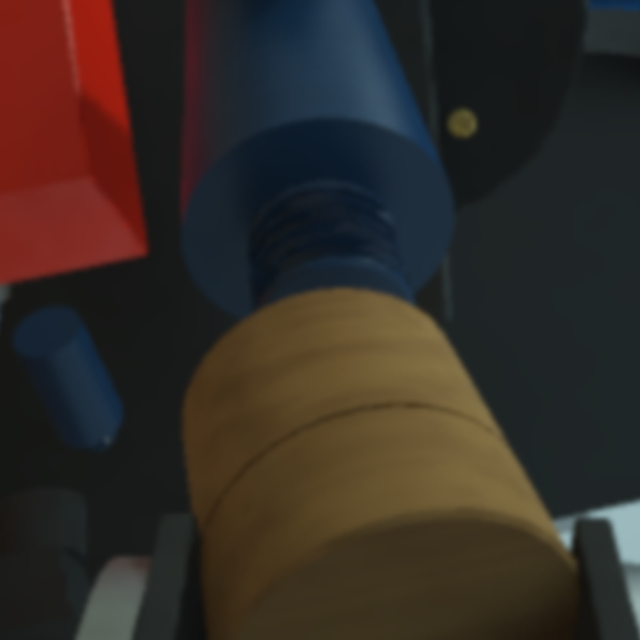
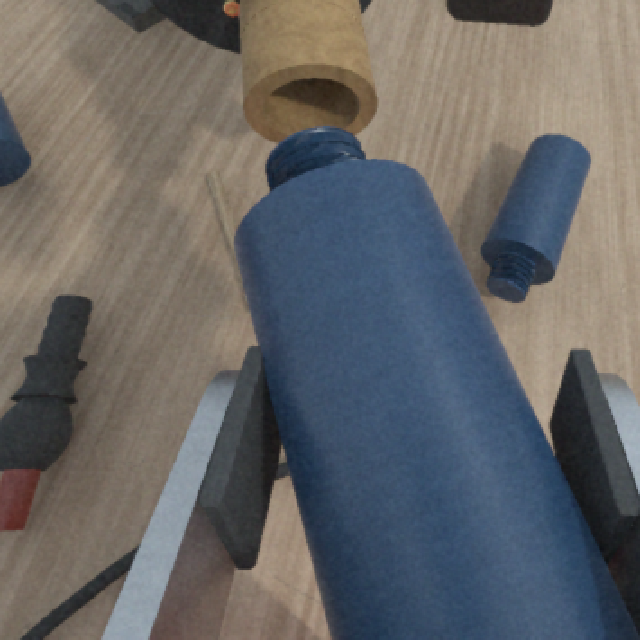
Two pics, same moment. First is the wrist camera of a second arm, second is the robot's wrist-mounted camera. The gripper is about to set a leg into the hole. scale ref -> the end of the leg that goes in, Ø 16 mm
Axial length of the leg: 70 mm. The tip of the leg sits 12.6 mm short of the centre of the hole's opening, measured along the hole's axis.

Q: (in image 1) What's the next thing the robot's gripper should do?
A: Tilt the leg's tail end 8° left and 9° to the far side, pivoting on its tip. Move the leg 3.7 mm left and 1.2 mm to the near side. Then push it straight in.
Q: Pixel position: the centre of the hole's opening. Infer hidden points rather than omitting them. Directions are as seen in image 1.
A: (324, 410)
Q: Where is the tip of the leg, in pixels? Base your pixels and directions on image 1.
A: (336, 323)
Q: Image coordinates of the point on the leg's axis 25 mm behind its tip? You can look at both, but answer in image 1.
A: (308, 170)
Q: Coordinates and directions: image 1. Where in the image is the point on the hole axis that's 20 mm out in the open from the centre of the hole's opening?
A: (283, 287)
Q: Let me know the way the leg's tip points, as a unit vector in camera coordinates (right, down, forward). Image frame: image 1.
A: [0.13, 0.63, -0.76]
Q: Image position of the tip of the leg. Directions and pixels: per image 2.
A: (313, 159)
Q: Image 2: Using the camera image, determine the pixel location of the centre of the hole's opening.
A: (312, 110)
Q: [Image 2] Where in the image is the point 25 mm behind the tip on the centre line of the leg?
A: (362, 297)
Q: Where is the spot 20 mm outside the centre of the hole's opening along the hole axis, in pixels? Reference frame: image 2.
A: (324, 211)
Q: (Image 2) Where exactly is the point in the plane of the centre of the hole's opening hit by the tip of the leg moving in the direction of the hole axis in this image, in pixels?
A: (306, 97)
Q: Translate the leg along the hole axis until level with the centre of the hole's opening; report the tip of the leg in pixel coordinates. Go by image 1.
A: (369, 405)
